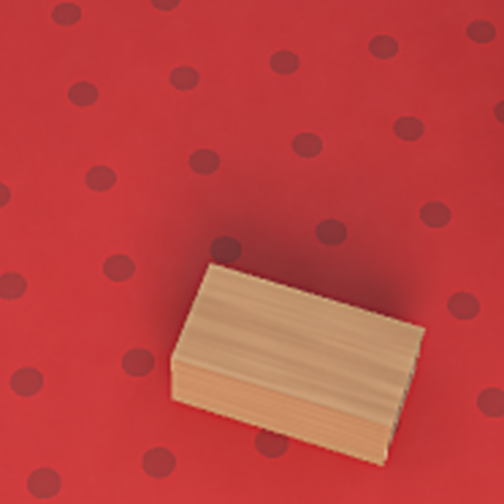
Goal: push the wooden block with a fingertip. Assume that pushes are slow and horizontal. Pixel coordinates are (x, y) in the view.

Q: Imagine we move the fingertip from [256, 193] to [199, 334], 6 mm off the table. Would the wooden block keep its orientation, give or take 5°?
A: No
